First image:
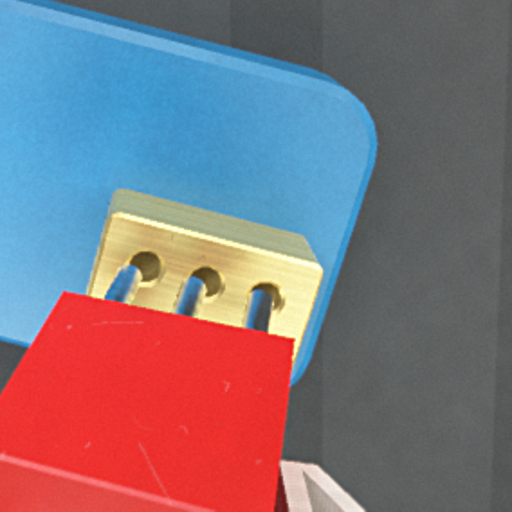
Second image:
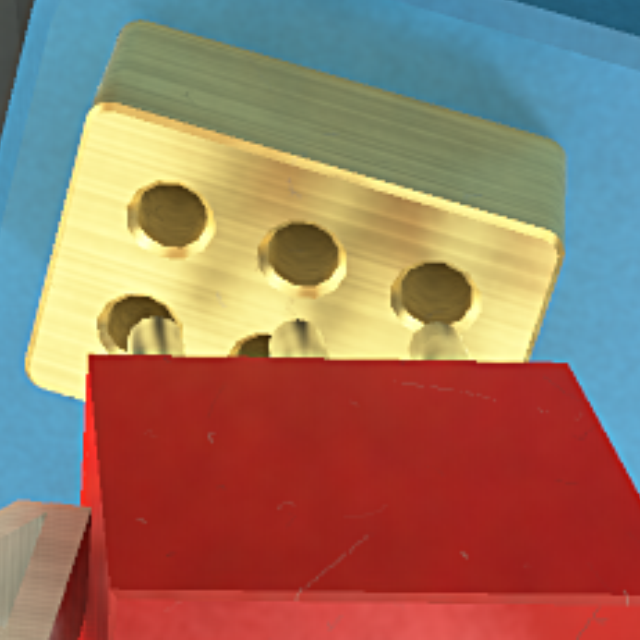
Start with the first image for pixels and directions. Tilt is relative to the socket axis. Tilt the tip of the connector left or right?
Left

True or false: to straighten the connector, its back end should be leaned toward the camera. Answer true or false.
true

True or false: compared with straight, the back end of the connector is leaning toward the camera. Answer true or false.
false

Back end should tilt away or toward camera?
toward

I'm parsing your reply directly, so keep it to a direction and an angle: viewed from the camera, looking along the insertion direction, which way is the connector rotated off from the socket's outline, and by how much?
counterclockwise 10.9°

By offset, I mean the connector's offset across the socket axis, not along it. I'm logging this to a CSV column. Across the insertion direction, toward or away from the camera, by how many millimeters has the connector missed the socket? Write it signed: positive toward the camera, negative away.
2.5

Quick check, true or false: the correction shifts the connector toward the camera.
False

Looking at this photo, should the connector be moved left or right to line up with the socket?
It should be moved right.

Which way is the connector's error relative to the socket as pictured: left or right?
Left

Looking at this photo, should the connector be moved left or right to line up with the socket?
It should be moved right.
